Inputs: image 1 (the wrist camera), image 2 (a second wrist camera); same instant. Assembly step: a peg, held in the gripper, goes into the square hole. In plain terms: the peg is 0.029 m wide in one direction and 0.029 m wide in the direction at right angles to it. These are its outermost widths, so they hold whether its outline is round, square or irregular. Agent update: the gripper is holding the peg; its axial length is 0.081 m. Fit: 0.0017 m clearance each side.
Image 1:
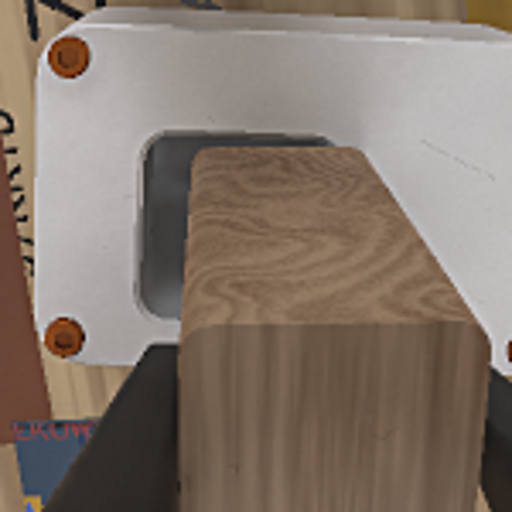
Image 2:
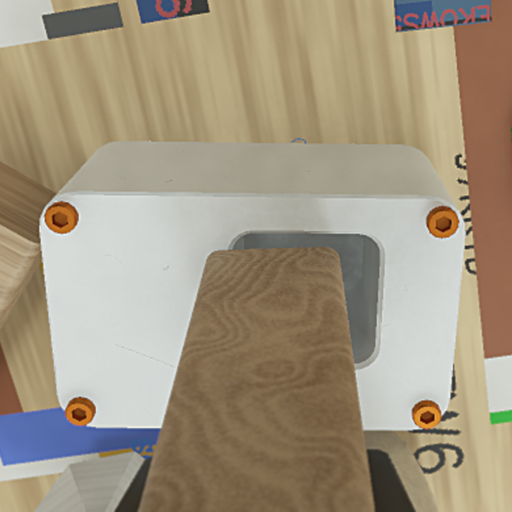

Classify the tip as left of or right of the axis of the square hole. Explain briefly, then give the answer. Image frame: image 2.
Tip at [274, 308], square hole at [305, 302]
Gap along the axis ≈ 1.5 mm
Pushed straight in, it lands at [275, 305]
Its miss has a component of 30.2 px left
Scale that way ≈ 4.49 px/mm
Offset = 30.2 / 4.49 = 6.7 mm
Final answer: Left
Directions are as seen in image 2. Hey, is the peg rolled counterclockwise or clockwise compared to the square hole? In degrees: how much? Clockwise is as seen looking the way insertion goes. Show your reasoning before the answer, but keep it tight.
Across its tip, its midline runs from [209, 310] to [340, 306]
Matched to the square hole, that would run from [209, 308] to [340, 309]
So it's rolled about 3° counterclockwise
Final answer: 3 degrees counterclockwise
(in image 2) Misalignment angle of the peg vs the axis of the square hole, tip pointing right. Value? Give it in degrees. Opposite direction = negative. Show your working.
Tip at [274, 308]
50 mm back along its center line: [267, 458]
If it were straight, that would be at [266, 458]
The difference has a component of 0.7 px right
At about 6.33 px/mm, that's 0.7 / 6.33 = 0.1 mm
Its back end leans asin(0.1 / 50) = 0° that way
Final answer: 0
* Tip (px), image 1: [279, 233]
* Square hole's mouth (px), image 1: [238, 233]
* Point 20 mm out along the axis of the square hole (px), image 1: [242, 270]
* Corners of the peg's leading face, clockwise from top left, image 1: [192, 147], [369, 147], [363, 314], [192, 315]
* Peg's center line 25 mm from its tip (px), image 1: [290, 280]
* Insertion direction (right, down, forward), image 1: [0.00, -0.16, 0.99]
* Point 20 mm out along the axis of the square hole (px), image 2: [306, 349]
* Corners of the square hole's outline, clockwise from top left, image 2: [231, 234], [381, 235], [374, 366], [233, 365]
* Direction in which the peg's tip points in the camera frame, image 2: [-0.01, -0.33, 0.94]
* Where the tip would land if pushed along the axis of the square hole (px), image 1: [279, 230]
